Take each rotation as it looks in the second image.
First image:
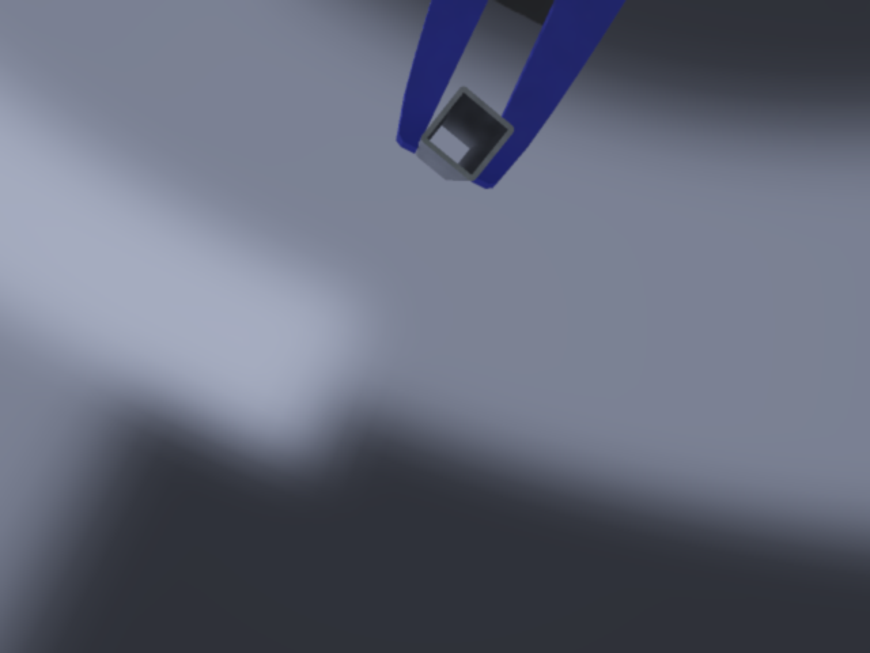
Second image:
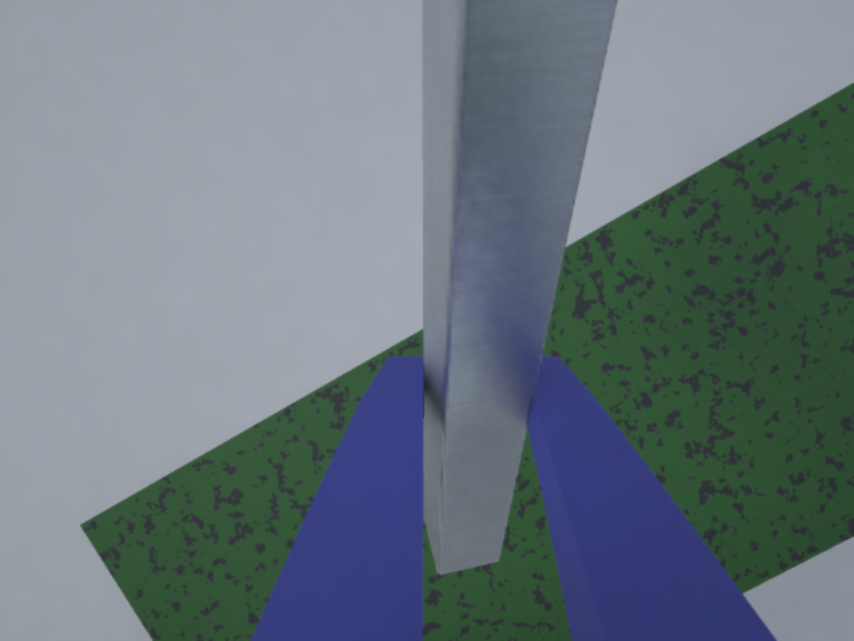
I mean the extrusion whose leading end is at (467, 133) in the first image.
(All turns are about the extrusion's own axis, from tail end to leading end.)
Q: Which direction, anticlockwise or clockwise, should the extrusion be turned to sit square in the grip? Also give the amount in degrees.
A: Clockwise, 13.0 degrees
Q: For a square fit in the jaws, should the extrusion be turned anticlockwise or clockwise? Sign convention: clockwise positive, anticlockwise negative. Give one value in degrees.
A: 13.0
